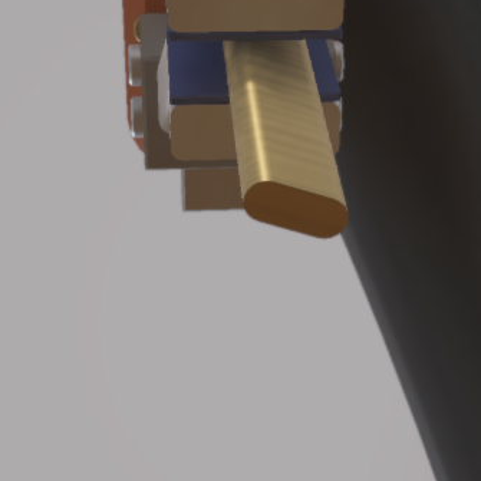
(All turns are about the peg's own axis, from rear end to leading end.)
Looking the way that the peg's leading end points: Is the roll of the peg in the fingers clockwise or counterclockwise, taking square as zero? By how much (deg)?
Counterclockwise, 19 deg
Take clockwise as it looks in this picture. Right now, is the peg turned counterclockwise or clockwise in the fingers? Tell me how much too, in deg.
Clockwise, 19 deg
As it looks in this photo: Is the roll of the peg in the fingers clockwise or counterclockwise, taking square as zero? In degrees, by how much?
Clockwise, 19 deg
